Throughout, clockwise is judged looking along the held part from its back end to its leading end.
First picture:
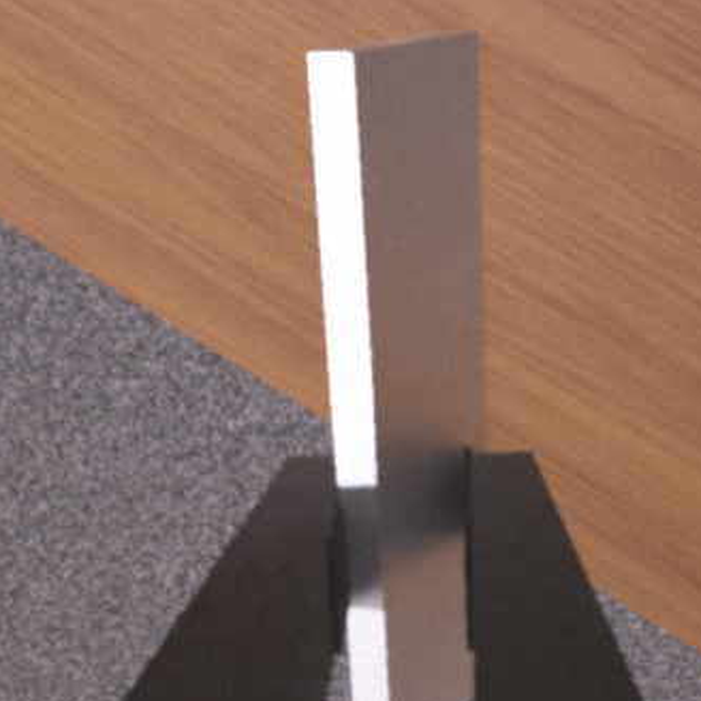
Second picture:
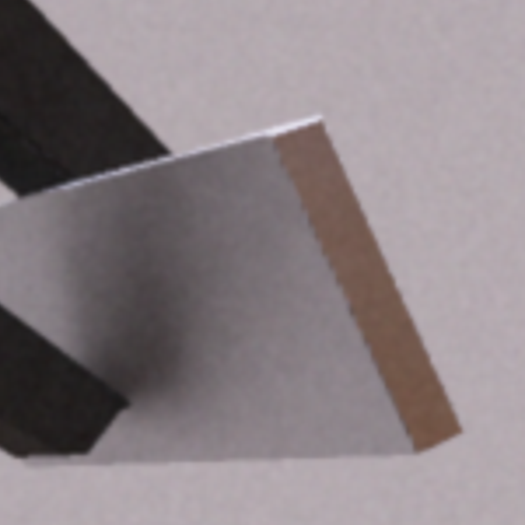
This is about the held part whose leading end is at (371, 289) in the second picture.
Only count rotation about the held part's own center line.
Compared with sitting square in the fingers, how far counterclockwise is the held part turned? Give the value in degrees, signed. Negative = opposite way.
27.3

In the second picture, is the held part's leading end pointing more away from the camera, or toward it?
toward
